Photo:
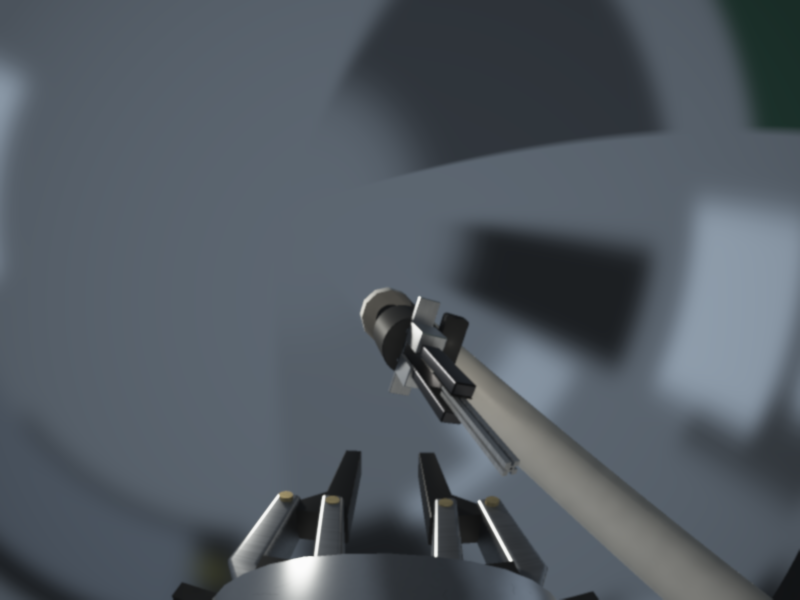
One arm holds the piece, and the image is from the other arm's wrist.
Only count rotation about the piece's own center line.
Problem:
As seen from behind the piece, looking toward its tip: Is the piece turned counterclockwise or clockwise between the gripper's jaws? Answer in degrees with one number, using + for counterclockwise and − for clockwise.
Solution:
-12
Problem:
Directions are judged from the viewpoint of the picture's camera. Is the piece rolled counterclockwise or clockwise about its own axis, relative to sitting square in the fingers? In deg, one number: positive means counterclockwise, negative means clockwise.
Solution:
+12
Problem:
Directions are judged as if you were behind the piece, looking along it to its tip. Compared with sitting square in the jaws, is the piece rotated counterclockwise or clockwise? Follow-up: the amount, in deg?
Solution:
clockwise, 12 degrees
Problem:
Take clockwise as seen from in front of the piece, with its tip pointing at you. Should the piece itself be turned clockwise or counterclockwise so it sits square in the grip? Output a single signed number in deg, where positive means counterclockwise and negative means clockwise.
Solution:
-12
